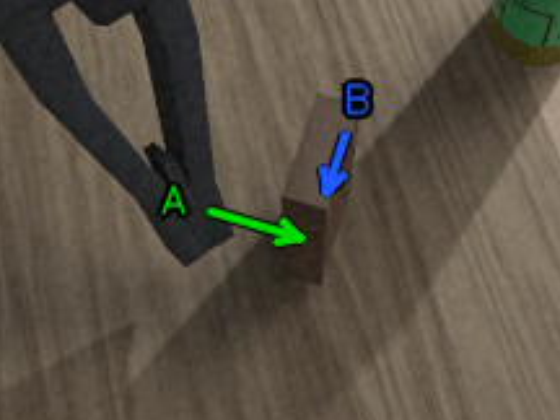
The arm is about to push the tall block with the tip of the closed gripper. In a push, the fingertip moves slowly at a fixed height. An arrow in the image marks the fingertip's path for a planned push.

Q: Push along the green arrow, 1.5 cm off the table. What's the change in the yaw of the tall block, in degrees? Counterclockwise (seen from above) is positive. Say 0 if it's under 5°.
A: 35
